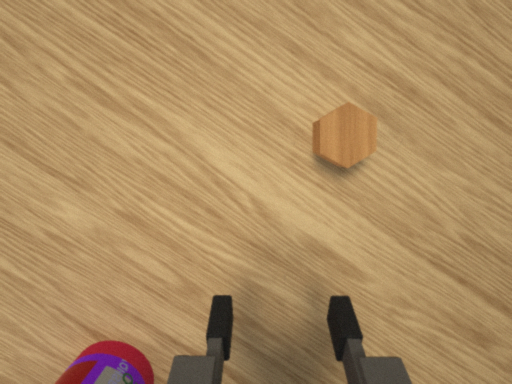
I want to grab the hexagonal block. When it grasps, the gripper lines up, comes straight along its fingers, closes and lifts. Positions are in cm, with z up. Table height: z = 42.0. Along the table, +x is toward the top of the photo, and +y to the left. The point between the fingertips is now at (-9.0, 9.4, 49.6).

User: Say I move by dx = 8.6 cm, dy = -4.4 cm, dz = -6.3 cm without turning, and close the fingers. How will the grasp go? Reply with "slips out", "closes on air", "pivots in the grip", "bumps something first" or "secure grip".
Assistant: secure grip

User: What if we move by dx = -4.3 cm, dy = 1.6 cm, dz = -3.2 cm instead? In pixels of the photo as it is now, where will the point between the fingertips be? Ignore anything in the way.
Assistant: (250, 342)

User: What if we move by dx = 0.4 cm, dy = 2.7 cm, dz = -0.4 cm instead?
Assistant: (227, 294)
